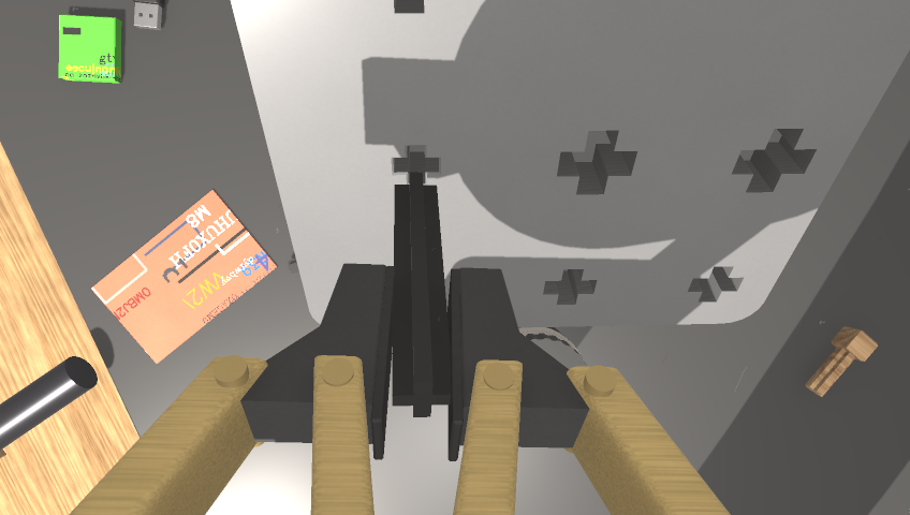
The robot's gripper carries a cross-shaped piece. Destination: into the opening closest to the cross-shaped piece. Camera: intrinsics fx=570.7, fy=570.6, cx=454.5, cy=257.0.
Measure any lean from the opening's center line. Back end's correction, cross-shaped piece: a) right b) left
b

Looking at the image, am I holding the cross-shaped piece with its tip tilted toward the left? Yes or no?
Yes

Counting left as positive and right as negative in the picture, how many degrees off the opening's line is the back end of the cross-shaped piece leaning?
-2°

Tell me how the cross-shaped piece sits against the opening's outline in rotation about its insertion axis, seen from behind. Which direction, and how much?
Clockwise, 3 degrees

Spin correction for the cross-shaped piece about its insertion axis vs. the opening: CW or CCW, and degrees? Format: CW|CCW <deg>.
CCW 3
